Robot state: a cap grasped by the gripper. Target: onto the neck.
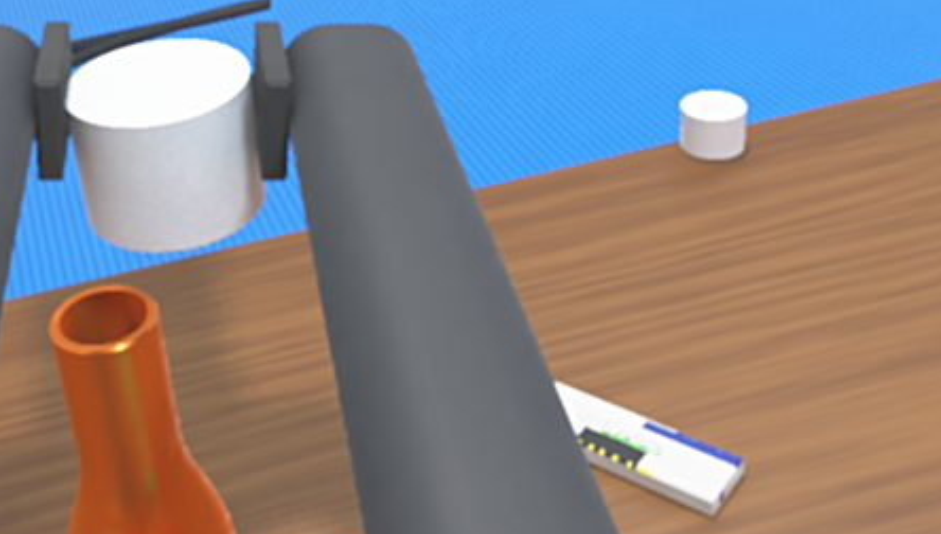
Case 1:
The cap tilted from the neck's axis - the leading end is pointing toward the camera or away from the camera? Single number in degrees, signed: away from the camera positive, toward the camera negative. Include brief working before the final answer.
If it were straight, the cap would be seen about 59° from end-on
It's seen about 59° from end-on
Its back end leans 59 - 59 = 0°
Answer: 0
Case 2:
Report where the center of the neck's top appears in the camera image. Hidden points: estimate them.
(103,316)
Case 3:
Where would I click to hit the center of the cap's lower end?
(176,202)
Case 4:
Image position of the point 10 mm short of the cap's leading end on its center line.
(161,115)
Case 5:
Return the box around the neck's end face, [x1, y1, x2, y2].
[48, 284, 157, 352]
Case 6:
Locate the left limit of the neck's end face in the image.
(48,327)
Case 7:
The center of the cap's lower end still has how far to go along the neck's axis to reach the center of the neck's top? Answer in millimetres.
11.2 mm
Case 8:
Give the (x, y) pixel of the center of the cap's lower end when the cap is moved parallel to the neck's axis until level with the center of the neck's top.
(192,294)
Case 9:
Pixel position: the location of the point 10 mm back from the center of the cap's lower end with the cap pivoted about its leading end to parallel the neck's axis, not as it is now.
(161,115)
